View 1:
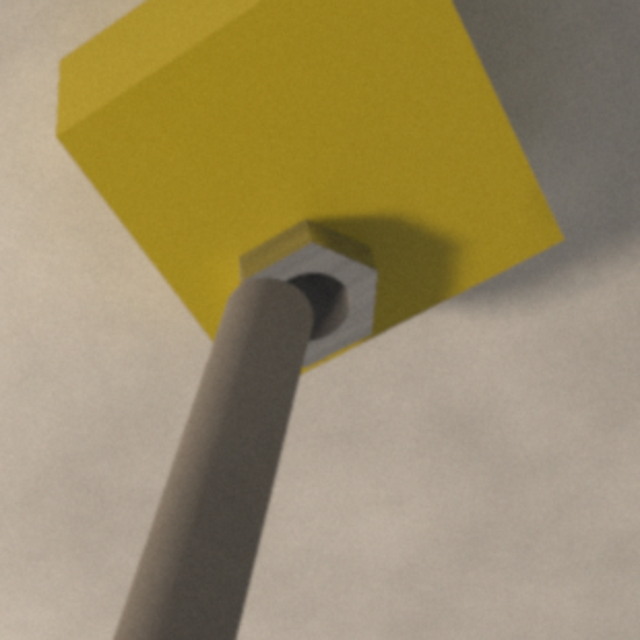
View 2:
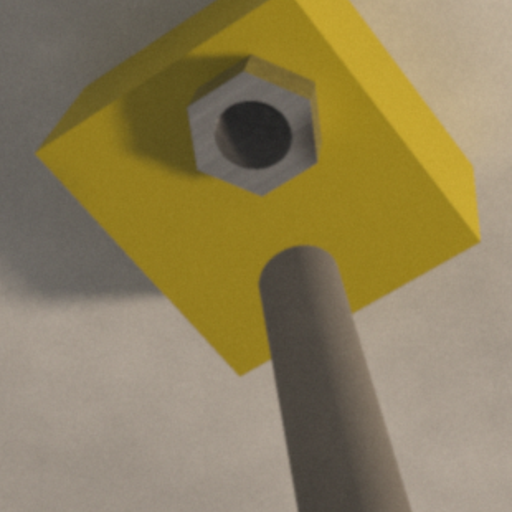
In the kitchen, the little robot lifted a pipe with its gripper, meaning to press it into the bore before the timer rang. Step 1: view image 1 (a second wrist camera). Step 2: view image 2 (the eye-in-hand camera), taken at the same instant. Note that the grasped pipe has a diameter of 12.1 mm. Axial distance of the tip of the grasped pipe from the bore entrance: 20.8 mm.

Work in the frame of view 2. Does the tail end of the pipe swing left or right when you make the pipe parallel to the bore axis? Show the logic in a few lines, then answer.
Tip at (298, 279)
30 mm back along its center line: (335, 430)
If it were straight, that would be at (269, 435)
The difference has a component of 62.8 px right
At about 8.19 px/mm, that's 62.8 / 8.19 = 7.7 mm
Its tail end leans asin(7.7 / 30) = 15° that way, so its tip points left
Answer: Left

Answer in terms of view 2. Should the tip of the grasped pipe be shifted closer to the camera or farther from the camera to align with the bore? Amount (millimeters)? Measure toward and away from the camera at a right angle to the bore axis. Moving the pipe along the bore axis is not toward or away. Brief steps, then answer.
View 2: tip at (298, 279), bore at (253, 135)
View 1: tip at (268, 315), bore at (308, 307)
Let g be the gap along the axis, d the offset away from view 2's camera, and s the offset to the right in view 2
s ≈ 12.7 mm
In view 2 it looks 18.3 mm out along the axis: 0.51 g + 0.86 d - 0.07 s = 18.3
In view 1 it looks -0.3 mm out along the axis: 0.58 g - 0.69 d - 0.43 s = -0.3
Solving: g = 20.8 mm, d = 10.0 mm
Answer: Closer, 10.0 mm
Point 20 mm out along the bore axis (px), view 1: (326, 386)
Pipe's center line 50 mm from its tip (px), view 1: (194, 572)
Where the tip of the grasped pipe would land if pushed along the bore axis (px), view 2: (313, 203)
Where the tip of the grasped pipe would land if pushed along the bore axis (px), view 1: (254, 235)

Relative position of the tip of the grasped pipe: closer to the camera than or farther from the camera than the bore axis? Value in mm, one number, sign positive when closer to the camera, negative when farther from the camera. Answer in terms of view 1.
15.1

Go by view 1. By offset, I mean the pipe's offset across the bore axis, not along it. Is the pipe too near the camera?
Yes

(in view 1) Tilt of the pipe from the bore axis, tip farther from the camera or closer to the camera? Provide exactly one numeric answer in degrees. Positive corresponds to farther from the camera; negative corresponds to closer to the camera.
5

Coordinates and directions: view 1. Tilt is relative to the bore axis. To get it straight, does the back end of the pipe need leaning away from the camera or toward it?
Away from the camera
